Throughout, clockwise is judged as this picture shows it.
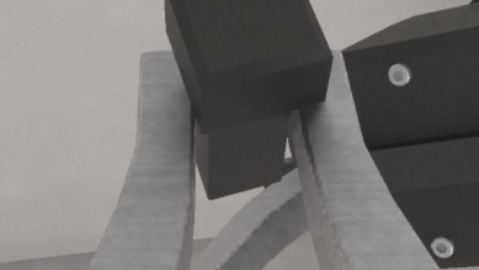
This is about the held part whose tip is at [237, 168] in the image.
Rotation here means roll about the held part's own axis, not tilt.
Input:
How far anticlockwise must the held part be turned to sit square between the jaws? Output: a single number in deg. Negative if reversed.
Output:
-15.7
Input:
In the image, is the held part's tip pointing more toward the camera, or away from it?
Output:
away
